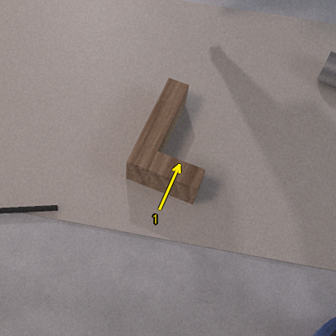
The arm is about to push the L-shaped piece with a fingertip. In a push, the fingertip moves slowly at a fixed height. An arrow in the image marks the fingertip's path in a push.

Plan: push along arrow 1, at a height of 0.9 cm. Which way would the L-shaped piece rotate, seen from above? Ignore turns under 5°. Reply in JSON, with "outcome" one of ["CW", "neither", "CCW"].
{"outcome": "CCW"}

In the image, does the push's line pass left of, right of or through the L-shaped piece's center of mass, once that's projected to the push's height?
Right of it

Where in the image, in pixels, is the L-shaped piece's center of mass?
[163, 144]

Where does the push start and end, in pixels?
From [159, 209] to [179, 165]
